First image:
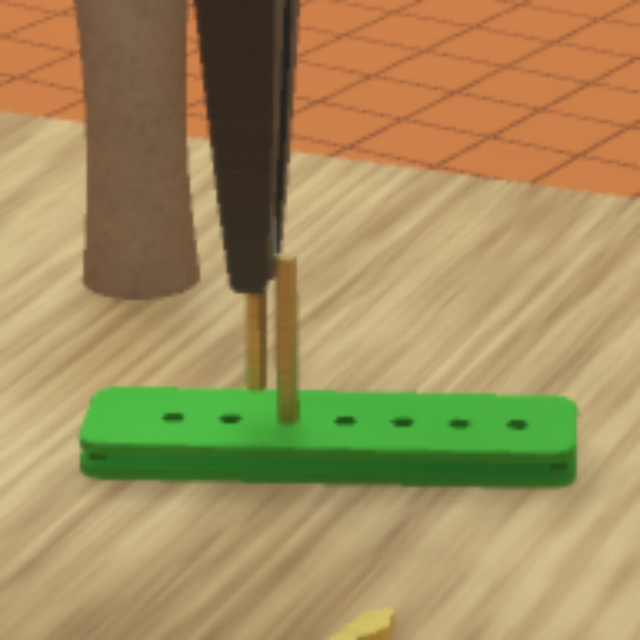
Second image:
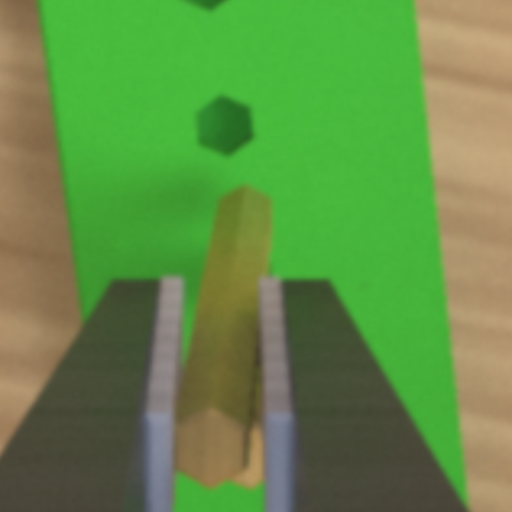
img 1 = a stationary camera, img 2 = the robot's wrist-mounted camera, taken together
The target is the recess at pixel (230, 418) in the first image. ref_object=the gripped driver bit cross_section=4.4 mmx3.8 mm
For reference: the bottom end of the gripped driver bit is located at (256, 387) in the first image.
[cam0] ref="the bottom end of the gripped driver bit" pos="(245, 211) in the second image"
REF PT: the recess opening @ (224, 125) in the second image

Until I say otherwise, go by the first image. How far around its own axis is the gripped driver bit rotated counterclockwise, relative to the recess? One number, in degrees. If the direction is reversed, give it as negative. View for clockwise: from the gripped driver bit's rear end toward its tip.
-7
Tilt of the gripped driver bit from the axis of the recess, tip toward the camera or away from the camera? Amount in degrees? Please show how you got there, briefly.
If it were straight, the gripped driver bit would be seen about 67° from end-on
It's seen about 63° from end-on
Its rear end leans 67 - 63 = 4° toward the camera, so its tip points away from the camera
=> 4° away
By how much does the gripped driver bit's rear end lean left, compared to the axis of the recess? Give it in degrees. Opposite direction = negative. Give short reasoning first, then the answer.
Tip at (256, 387)
10 mm back along its center line: (255, 340)
If it were straight, that would be at (255, 339)
The difference has a component of 0.6 px right
At about 5.26 px/mm, that's 0.6 / 5.26 = 0.1 mm
Its rear end leans asin(0.1 / 10) = 1° that way, so its tip points left
=> -1
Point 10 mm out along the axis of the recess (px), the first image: (229, 371)
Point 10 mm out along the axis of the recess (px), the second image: (224, 159)
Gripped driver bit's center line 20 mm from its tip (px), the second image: (230, 312)
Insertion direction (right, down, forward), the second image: [0.00, -0.16, 0.99]
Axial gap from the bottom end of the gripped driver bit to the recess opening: 6.3 mm
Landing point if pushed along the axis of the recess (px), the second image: (244, 188)
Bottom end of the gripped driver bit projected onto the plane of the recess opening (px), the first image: (256, 417)
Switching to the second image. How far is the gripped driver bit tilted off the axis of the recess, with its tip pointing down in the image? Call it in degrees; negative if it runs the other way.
-1
